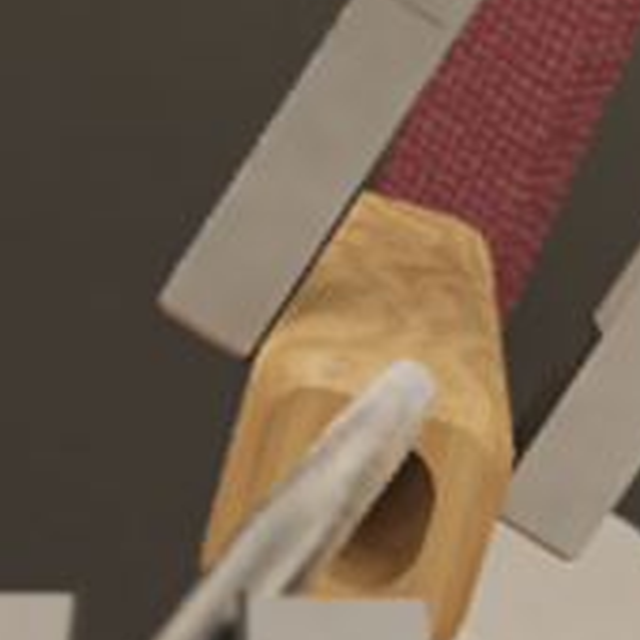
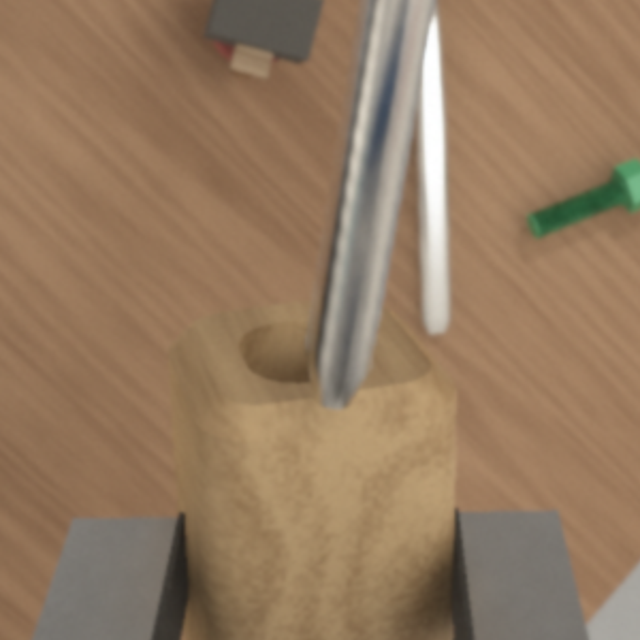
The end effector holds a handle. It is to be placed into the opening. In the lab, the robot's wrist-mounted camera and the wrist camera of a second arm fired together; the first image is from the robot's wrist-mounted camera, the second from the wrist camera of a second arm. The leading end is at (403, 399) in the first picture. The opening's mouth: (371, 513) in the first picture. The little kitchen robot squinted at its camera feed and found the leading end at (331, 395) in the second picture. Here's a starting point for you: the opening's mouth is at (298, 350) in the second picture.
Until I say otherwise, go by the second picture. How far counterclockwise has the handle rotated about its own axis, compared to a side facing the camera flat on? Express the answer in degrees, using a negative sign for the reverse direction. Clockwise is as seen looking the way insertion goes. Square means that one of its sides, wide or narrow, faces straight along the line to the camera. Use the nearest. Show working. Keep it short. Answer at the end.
Across its leading end, its midline runs from (312, 394) to (349, 396)
Square to the camera, that would run from (312, 392) to (349, 398)
So it's rolled about 12° counterclockwise
=> 12

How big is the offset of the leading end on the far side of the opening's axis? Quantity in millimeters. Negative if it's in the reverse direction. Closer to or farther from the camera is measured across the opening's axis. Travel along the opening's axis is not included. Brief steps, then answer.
The second picture: leading end at (331, 395), opening at (298, 350)
The first picture: leading end at (403, 399), opening at (371, 513)
Let g be the gap along the axis, d the offset away from the second picture's camera, and s the offset to the right in the second picture
s ≈ 2.9 mm
In the second picture it looks -4.0 mm out along the axis: 0.91 g + 0.42 d - 0.01 s = -4.0
In the first picture it looks -9.9 mm out along the axis: 0.32 g + 0.85 d - 0.42 s = -9.9
Solving: g = 0.4 mm, d = -10.4 mm
=> -10.4

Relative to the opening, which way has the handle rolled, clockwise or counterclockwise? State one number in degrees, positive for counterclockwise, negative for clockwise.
-7

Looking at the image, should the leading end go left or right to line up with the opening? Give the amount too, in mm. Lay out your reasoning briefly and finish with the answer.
Leading end at (331, 395), opening at (298, 350)
Gap along the axis ≈ 0.4 mm
Pushed straight in, it lands at (331, 399)
Its miss has a component of 31.8 px right
Scale that way ≈ 11.06 px/mm
Offset = 31.8 / 11.06 = 2.9 mm
=> left, 2.9 mm
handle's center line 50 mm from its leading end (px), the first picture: (278, 555)
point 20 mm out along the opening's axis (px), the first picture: (365, 595)
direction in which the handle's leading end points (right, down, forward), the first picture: [0.13, -0.08, 0.99]
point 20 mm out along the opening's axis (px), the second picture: (292, 147)
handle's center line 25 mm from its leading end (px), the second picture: (376, 120)
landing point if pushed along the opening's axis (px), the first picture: (403, 398)

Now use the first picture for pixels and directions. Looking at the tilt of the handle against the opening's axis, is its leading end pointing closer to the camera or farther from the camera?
farther
